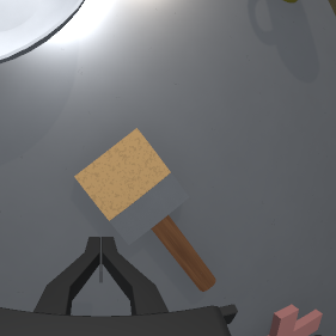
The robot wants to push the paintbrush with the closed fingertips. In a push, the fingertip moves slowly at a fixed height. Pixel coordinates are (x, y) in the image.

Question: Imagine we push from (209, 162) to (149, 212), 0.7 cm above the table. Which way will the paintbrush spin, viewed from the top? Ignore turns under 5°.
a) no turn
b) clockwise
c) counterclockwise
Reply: a
